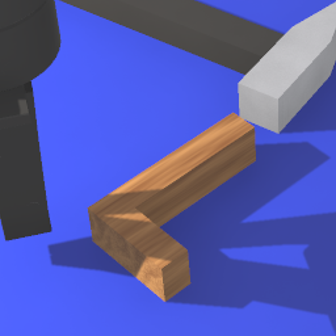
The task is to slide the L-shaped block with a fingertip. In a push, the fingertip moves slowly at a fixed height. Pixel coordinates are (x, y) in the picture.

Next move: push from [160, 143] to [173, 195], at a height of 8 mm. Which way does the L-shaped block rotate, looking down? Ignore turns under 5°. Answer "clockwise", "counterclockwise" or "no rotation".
clockwise
